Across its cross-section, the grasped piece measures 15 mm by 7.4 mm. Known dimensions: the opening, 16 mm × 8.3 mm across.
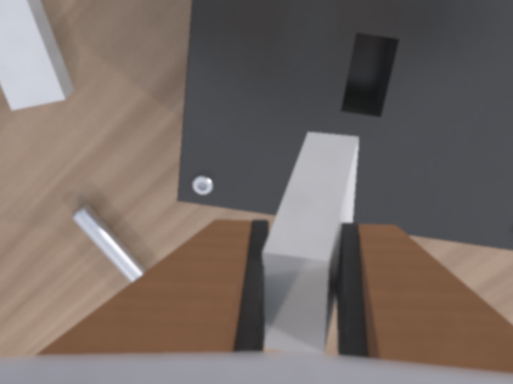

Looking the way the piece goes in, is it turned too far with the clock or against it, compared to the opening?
Against it
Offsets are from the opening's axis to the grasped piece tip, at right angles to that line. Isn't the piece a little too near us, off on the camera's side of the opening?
No
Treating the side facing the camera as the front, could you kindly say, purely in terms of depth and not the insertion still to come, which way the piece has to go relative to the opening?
Toward the front
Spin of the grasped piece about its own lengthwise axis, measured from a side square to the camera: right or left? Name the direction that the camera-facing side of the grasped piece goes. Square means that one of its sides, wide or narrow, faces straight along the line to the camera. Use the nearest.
left
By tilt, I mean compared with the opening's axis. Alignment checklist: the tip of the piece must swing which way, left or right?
left
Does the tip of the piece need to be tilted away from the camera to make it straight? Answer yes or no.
yes
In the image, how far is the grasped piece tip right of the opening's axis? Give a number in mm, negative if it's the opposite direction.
-8.8
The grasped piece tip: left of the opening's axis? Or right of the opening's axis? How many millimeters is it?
left, 8.8 mm
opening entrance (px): (369, 76)
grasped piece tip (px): (331, 178)
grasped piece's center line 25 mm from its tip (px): (300, 286)
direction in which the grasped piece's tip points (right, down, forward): [0.22, -0.56, 0.80]
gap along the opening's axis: 37.0 mm
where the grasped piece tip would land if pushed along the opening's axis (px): (326, 97)
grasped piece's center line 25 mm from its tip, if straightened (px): (335, 272)
